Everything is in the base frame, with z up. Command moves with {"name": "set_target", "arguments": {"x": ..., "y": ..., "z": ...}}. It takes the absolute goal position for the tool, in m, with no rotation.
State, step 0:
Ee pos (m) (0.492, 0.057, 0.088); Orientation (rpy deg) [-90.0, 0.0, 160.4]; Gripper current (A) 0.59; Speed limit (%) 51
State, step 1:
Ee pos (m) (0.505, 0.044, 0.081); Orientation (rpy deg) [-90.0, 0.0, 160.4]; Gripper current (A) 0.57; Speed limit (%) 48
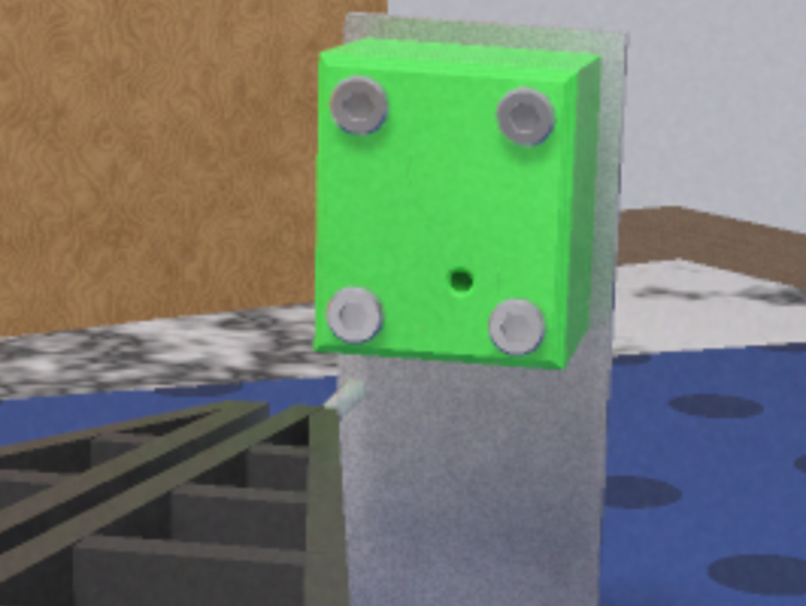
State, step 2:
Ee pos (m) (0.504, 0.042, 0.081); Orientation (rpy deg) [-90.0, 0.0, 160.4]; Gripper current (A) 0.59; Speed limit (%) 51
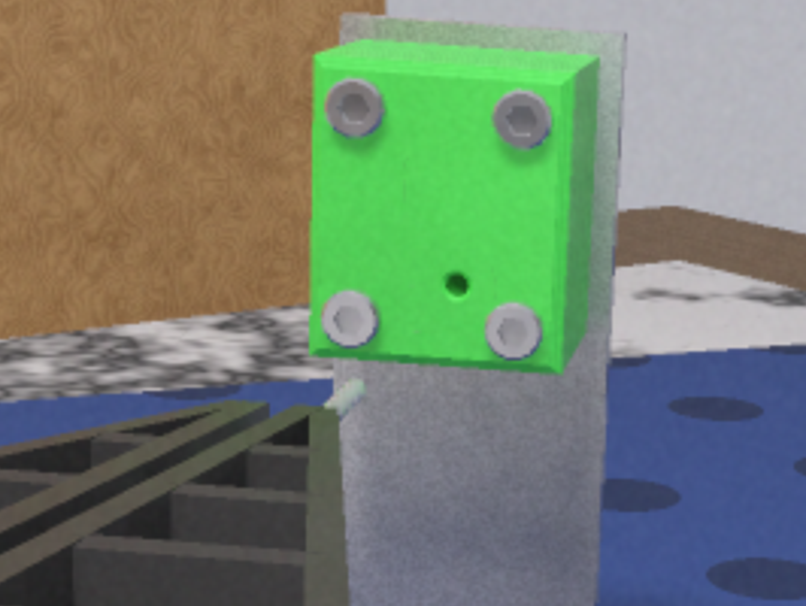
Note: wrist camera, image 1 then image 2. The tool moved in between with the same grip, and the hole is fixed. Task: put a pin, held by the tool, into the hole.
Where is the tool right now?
(0.504, 0.042, 0.081)

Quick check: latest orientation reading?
[-90.0, 0.0, 160.4]

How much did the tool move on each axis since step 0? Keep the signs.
(0.012, -0.015, -0.007)
